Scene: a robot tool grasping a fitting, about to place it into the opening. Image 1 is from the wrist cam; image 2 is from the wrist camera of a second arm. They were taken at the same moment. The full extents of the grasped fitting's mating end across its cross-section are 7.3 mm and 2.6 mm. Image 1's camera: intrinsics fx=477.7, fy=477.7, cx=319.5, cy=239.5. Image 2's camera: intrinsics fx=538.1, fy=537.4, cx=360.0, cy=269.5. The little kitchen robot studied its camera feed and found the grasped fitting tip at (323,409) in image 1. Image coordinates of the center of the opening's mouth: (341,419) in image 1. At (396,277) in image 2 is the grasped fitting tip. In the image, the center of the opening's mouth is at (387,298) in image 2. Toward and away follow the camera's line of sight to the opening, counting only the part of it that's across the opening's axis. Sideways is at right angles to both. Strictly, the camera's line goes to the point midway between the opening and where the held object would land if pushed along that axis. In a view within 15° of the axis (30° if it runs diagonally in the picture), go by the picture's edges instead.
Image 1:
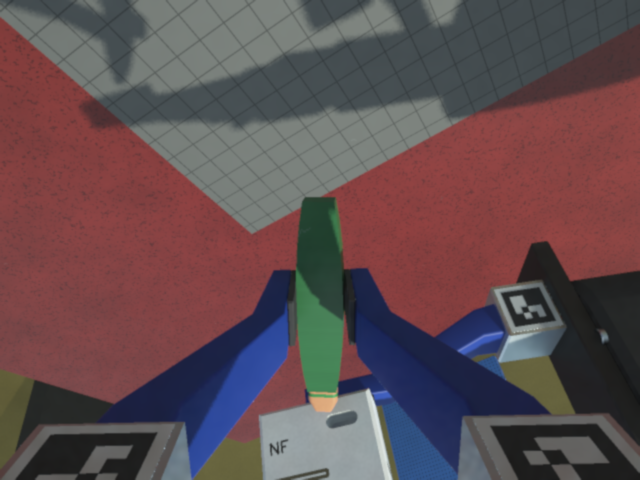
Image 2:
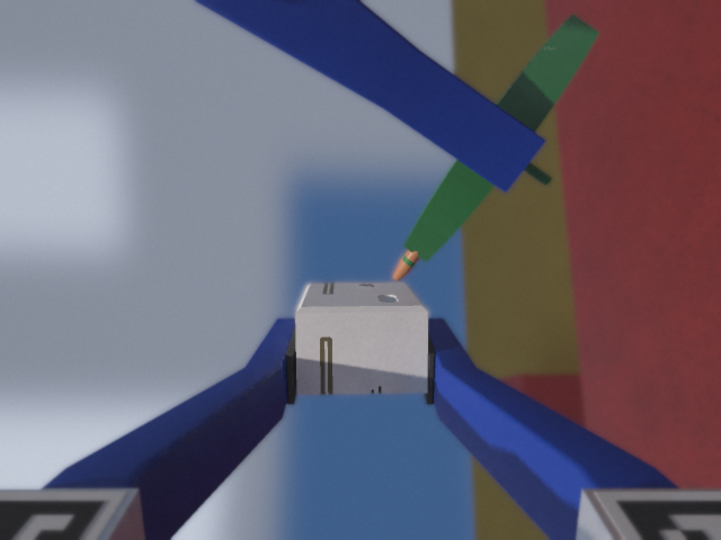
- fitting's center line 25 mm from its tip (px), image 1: (321,319)
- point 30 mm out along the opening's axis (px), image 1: (314,372)
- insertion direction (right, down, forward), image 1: [0.22, 0.61, 0.76]
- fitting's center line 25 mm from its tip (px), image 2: (473,173)
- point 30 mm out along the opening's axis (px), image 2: (387,139)
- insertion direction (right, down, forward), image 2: [0.00, 0.99, 0.13]
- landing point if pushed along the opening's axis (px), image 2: (396,295)
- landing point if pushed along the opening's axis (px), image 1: (326,414)
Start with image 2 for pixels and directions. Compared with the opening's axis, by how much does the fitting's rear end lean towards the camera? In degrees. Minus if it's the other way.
14
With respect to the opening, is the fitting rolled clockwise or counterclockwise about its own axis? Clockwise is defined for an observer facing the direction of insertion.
clockwise
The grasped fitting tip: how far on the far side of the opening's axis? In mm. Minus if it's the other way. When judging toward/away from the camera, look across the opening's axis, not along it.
4
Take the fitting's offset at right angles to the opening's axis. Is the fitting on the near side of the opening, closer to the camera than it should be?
No
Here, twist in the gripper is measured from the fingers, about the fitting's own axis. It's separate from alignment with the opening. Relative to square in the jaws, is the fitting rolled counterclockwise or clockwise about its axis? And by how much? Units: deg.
6° clockwise
